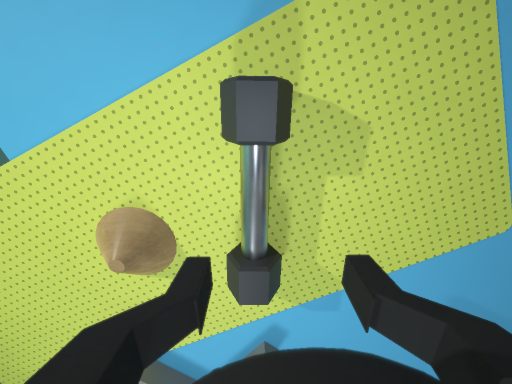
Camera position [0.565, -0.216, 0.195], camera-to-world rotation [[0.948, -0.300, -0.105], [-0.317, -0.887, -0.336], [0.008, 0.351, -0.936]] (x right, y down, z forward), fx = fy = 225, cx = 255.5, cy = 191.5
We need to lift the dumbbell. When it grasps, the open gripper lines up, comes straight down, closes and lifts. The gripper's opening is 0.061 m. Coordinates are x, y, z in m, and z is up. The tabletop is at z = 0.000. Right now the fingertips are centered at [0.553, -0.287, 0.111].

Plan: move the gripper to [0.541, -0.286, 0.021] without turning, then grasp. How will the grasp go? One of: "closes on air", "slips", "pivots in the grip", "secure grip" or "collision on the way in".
secure grip
